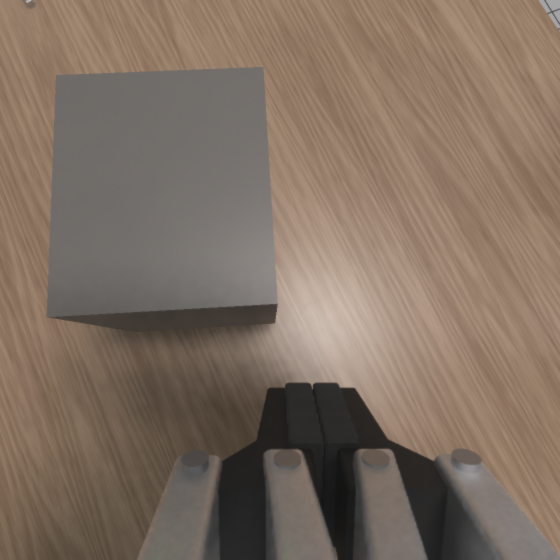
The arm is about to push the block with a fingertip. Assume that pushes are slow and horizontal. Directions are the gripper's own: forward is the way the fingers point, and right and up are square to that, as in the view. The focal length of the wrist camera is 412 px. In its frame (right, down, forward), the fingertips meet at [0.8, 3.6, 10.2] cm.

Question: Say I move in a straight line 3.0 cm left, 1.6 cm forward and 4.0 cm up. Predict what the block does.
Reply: It slides along with almost no turn.

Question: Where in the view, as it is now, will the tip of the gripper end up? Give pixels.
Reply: [196, 254]

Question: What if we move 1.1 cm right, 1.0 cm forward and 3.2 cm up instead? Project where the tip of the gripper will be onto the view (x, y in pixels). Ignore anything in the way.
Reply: [353, 291]

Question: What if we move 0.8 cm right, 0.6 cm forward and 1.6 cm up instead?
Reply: [339, 357]

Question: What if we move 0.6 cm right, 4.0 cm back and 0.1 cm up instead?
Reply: [375, 556]
